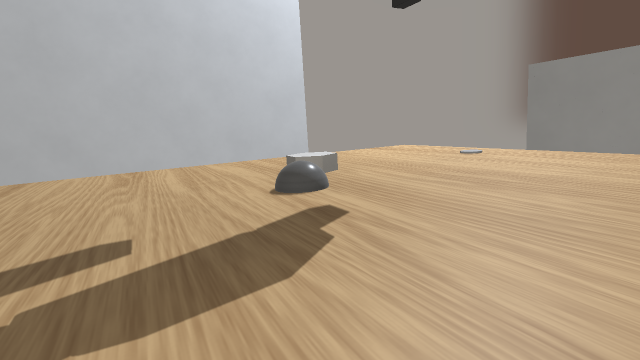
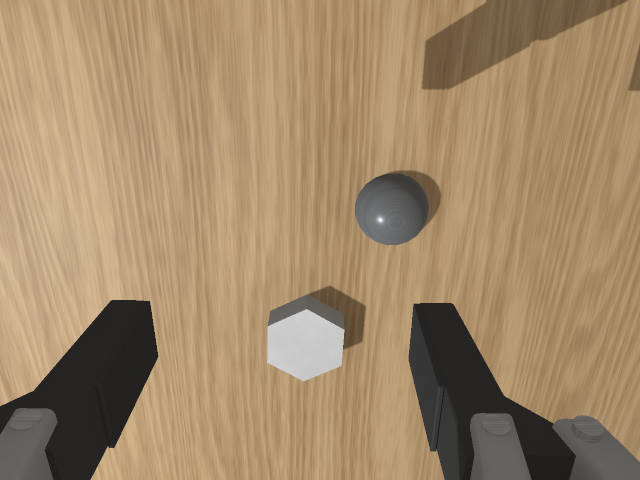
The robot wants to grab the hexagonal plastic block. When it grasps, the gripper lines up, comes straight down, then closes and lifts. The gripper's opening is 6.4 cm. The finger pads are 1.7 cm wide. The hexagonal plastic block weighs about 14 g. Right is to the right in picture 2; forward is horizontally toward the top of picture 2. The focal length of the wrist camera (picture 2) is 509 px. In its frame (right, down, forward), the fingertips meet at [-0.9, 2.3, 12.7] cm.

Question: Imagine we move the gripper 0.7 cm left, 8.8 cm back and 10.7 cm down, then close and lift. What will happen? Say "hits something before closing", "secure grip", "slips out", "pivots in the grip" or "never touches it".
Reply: secure grip

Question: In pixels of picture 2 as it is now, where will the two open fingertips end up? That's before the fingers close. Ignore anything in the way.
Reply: [227, 354] and [352, 355]

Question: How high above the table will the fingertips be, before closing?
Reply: 0.4 cm

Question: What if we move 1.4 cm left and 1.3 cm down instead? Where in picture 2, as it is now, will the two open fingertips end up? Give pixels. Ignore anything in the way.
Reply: [118, 301] and [352, 303]

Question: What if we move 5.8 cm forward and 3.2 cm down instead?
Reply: [162, 71] and [407, 72]

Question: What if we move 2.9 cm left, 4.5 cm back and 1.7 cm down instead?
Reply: [97, 417] and [298, 419]

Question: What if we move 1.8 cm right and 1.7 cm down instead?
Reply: [237, 294] and [465, 297]

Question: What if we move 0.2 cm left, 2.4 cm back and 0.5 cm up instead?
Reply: [153, 416] and [399, 419]

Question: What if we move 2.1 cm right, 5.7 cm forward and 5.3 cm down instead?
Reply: [253, 69] and [467, 70]

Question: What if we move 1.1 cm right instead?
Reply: [198, 329] and [454, 331]

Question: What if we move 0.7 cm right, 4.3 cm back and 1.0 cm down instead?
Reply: [207, 430] and [419, 433]
